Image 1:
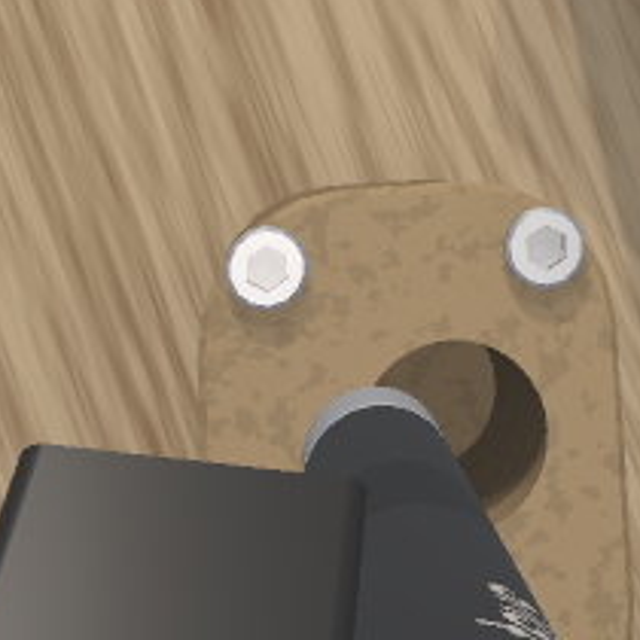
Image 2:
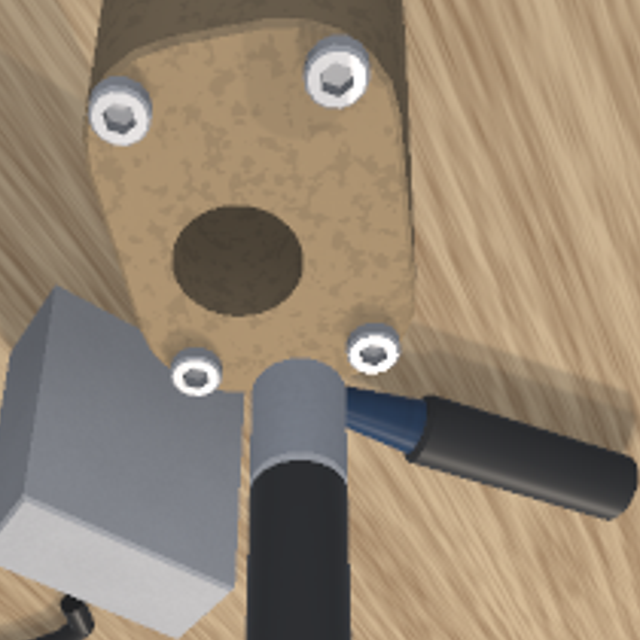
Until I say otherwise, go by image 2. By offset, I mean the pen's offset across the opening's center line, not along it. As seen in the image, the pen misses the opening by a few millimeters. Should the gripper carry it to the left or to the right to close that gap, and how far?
To the left, 7.0 mm
